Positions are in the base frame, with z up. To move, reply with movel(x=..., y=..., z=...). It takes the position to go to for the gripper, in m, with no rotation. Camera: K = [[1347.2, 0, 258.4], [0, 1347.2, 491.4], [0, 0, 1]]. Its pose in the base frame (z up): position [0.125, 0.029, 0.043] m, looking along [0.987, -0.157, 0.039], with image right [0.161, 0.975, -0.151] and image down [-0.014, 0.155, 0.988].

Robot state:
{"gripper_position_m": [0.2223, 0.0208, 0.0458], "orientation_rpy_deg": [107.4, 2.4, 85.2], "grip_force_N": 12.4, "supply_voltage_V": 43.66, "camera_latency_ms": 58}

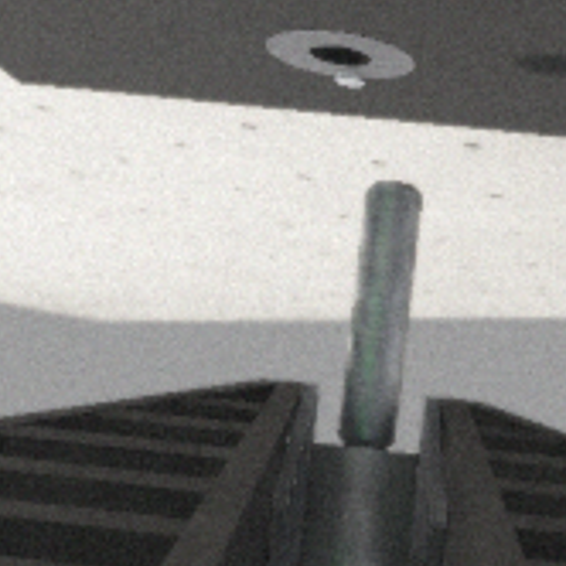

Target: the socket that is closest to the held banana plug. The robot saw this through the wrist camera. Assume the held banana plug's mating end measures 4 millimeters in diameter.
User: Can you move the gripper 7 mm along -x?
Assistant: movel(x=0.2153, y=0.0208, z=0.0458)
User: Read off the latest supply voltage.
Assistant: 43.66 V
